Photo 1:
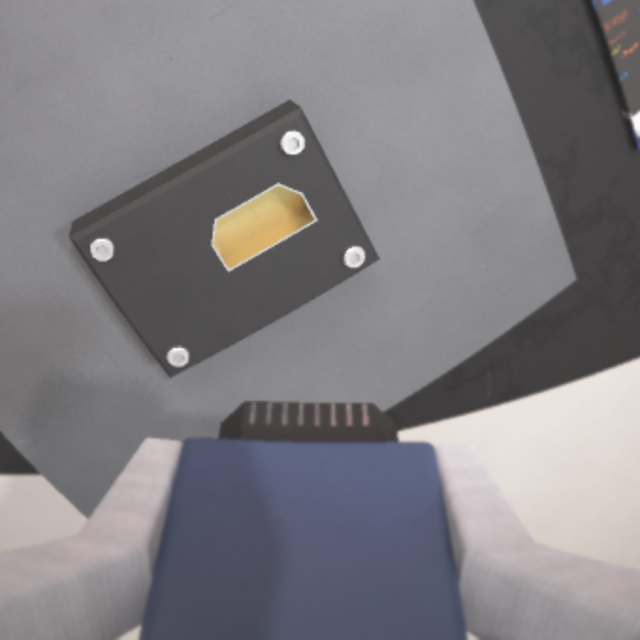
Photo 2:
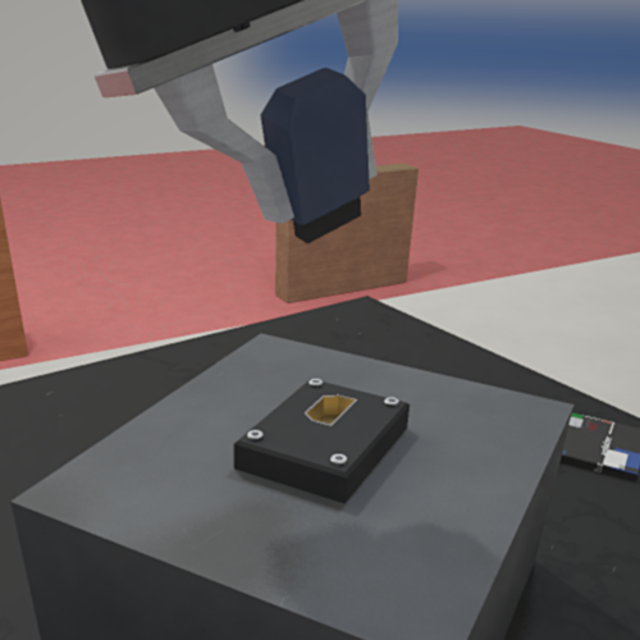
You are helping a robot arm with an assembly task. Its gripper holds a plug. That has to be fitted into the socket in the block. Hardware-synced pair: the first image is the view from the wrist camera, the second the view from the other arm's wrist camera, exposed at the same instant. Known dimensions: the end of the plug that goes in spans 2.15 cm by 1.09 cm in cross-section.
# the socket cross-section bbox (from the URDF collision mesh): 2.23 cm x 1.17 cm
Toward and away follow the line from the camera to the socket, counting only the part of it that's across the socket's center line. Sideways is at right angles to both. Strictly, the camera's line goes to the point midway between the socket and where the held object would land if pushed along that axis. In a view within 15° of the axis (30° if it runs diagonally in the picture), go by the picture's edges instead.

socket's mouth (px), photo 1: (259, 224)
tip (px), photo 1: (308, 430)
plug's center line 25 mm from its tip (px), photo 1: (304, 607)
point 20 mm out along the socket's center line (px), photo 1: (280, 259)
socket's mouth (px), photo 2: (329, 408)
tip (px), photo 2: (324, 223)
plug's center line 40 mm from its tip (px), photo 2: (311, 94)
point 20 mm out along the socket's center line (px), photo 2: (331, 358)
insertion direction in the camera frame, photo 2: [-0.01, 0.85, 0.53]
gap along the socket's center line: 68.9 mm
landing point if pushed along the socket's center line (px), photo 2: (315, 415)
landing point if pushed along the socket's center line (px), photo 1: (225, 235)
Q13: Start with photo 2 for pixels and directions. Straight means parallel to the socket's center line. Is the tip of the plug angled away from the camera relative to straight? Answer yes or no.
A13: yes
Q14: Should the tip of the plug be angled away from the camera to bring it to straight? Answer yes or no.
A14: no
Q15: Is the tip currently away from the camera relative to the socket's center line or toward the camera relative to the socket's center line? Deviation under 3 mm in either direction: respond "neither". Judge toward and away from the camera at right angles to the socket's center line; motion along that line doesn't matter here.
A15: toward
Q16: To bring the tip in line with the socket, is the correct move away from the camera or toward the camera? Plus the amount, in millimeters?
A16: away, 6.3 mm
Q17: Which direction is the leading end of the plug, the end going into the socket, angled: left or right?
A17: right
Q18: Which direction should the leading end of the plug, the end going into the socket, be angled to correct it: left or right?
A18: left
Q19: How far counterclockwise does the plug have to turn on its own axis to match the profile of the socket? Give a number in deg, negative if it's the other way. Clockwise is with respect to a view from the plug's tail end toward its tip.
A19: 27
